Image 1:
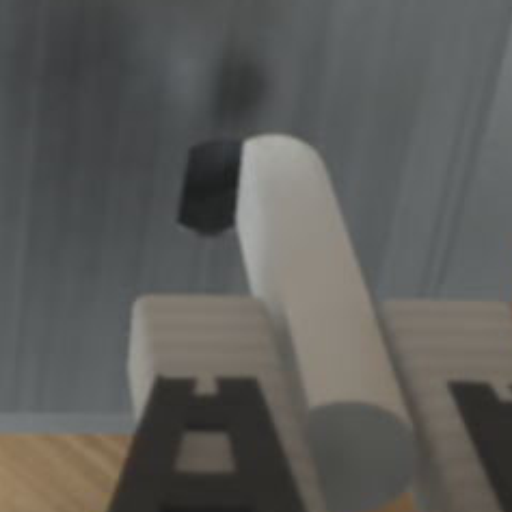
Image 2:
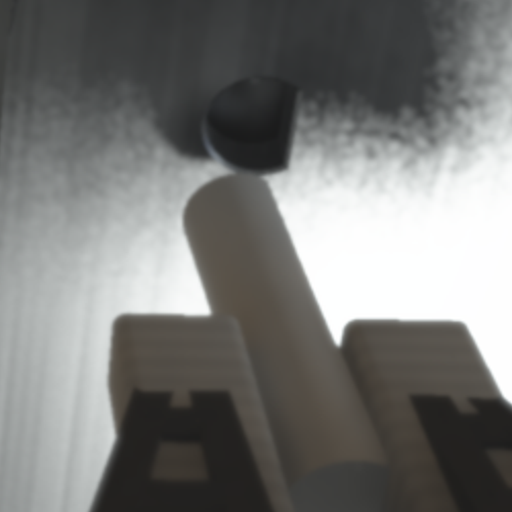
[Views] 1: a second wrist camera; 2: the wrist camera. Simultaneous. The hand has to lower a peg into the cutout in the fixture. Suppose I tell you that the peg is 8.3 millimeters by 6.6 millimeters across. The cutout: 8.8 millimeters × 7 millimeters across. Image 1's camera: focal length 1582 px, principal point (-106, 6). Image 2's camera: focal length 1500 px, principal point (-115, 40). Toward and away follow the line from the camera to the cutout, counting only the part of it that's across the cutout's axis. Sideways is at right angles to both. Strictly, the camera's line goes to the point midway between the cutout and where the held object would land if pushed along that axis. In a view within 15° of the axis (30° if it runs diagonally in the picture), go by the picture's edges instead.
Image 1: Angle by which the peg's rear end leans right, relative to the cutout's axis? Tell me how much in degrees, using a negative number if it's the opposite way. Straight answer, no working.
-6
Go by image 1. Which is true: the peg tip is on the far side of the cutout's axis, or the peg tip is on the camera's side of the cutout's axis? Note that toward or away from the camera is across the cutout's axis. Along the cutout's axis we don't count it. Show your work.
Image 1: leading end at (271, 183), cutout at (216, 189)
Image 2: leading end at (233, 216), cutout at (259, 127)
Let g be the gap along the axis, d the offset away from image 1's camera, and s the offset to the right in image 1
s ≈ 4.1 mm
In image 1 it looks 1.1 mm out along the axis: 0.59 g + 0.81 d - 0.02 s = 1.1
In image 2 it looks 6.7 mm out along the axis: 0.49 g - 0.86 d + 0.14 s = 6.7
Solving: g = 6.6 mm, d = -3.4 mm
So: camera's side
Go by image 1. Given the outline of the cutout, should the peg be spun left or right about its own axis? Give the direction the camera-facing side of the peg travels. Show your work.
Across its leading end, its midline runs from (228, 181) to (314, 184)
Matched to the cutout, that would run from (228, 179) to (314, 186)
So it's rolled about 2° left
So: right
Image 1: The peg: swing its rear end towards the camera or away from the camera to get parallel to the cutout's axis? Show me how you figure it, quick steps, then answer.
Leading end at (271, 183)
30 mm back along its center line: (340, 439)
If it were straight, that would be at (405, 459)
The difference has a component of 38.5 px towards the camera
At about 12.48 px/mm, that's 38.5 / 12.48 = 3.1 mm
Its rear end leans asin(3.1 / 30) = 6° that way, so its leading end points away from the camera
So: away
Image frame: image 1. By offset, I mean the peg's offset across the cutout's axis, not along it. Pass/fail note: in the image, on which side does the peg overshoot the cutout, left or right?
Right
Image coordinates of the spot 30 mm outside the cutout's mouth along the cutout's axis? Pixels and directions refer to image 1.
(326, 446)
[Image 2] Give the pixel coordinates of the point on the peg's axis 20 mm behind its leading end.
(296, 383)
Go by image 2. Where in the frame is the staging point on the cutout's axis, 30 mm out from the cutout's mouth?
(306, 347)
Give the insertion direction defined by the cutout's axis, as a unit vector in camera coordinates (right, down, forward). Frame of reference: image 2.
[0.12, -0.43, 0.89]
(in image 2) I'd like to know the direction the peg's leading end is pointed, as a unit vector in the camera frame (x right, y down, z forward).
[-0.02, -0.48, 0.88]
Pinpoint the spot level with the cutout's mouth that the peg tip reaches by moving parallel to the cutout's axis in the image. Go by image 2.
(226, 175)
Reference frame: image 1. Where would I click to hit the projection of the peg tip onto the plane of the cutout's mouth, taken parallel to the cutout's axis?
(249, 138)
